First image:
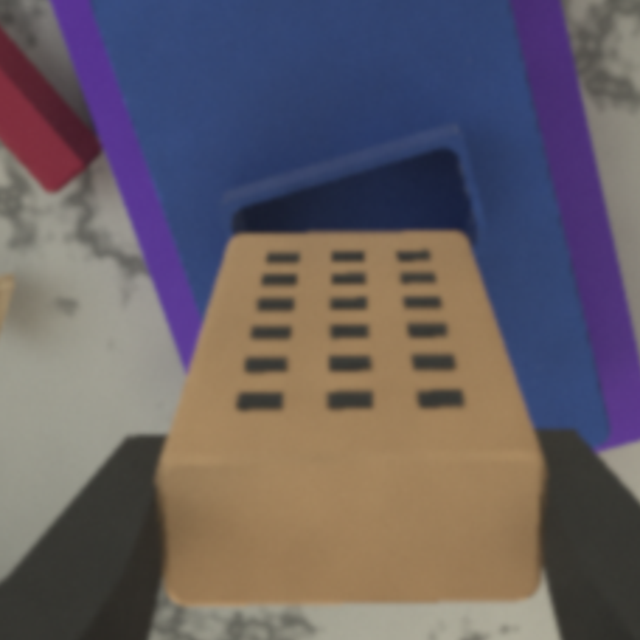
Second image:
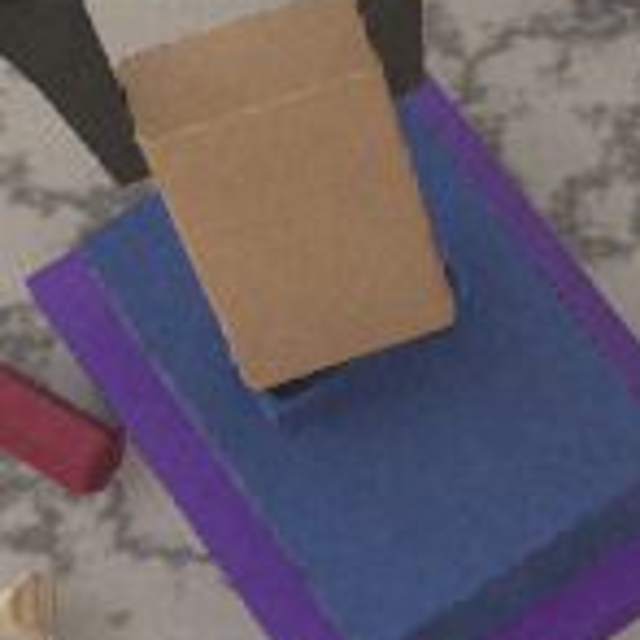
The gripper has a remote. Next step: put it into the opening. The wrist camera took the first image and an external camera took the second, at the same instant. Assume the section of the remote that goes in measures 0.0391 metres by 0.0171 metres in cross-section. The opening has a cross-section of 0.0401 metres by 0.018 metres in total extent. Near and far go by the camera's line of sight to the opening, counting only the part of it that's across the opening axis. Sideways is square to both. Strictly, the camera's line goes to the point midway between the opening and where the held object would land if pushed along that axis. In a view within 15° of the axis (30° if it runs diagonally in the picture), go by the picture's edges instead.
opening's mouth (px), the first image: (355, 229)
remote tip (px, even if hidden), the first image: (348, 282)
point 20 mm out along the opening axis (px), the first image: (356, 259)
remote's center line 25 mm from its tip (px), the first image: (349, 329)
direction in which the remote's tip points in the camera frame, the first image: [-0.01, -0.39, 0.92]
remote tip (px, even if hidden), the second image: (342, 319)
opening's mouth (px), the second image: (347, 311)
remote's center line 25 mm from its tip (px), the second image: (318, 256)
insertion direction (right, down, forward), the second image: [0.01, 0.46, 0.89]
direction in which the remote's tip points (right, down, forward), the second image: [0.01, 0.46, 0.89]
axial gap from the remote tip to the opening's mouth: 10.3 mm
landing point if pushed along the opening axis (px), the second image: (351, 343)
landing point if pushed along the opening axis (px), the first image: (348, 266)

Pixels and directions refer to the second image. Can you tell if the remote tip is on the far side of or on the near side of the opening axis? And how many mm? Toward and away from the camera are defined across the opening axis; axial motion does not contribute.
6.4 mm to the near side

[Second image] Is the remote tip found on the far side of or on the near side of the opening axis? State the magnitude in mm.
6.4 mm to the near side

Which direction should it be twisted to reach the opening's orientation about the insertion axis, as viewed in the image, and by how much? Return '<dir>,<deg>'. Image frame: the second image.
counterclockwise,15.7

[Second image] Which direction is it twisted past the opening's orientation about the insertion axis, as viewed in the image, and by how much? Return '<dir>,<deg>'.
clockwise,15.7

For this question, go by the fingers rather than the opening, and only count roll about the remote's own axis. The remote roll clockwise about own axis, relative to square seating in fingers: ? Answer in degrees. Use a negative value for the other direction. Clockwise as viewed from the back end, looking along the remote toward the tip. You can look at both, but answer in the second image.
0.0

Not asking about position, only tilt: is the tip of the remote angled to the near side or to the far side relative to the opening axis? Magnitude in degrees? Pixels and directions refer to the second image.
0.0°

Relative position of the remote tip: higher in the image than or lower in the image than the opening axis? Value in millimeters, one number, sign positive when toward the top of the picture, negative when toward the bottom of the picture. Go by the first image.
-6.4

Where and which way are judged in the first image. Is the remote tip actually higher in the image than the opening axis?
no
